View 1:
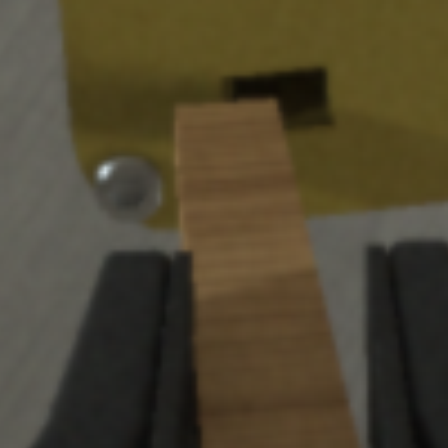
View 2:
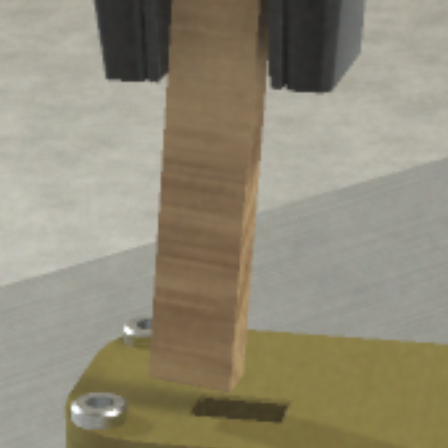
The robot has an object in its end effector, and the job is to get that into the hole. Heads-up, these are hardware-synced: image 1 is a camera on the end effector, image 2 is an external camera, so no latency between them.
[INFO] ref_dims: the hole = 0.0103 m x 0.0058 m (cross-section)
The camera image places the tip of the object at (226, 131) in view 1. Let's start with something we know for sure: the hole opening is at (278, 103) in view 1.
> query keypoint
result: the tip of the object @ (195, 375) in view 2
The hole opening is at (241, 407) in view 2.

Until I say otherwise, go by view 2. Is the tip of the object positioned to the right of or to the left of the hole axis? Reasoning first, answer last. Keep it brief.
Leading end at (195, 375), hole at (241, 407)
Gap along the axis ≈ 3.9 mm
Pushed straight in, it lands at (196, 406)
Its miss has a component of 45.0 px to the left
Scale that way ≈ 8.44 px/mm
Offset = 45.0 / 8.44 = 5.3 mm
Answer: left
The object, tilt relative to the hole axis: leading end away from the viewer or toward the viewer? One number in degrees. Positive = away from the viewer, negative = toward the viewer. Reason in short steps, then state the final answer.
Leading end at (195, 375)
30 mm back along its center line: (212, 140)
If it were straight, that would be at (190, 137)
The difference has a component of 2.5 px toward the viewer
At about 2.74 px/mm, that's 2.5 / 2.74 = 0.9 mm
Its back end leans asin(0.9 / 30) = 2° that way, so its leading end points away from the viewer
Answer: +2
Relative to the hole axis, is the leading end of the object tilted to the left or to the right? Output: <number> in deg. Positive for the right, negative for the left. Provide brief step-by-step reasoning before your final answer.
Leading end at (195, 375)
30 mm back along its center line: (212, 140)
If it were straight, that would be at (190, 137)
The difference has a component of 21.9 px to the right
At about 8.76 px/mm, that's 21.9 / 8.76 = 2.5 mm
Its back end leans asin(2.5 / 30) = 5° that way, so its leading end points to the left
Answer: -5
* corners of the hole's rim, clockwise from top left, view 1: (225, 79), (325, 68), (331, 126), (230, 137)
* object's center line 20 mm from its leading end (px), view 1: (241, 231)
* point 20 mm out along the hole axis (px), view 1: (281, 196)
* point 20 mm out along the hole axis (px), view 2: (239, 251)
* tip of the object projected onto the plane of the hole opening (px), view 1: (226, 114)
